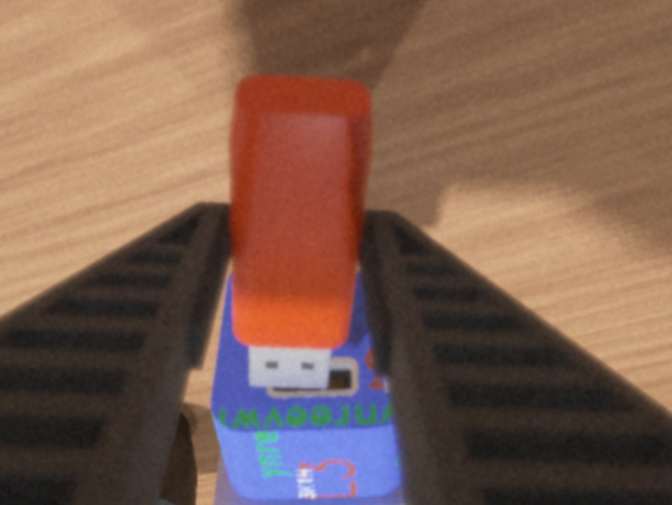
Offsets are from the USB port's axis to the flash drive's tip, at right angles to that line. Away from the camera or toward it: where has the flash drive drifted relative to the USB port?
Toward it
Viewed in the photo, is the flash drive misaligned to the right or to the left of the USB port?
Left
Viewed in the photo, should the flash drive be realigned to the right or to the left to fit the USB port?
Right
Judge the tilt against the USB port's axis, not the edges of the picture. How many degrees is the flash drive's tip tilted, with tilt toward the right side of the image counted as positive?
-6°
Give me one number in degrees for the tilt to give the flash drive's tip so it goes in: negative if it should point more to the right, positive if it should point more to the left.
-6°
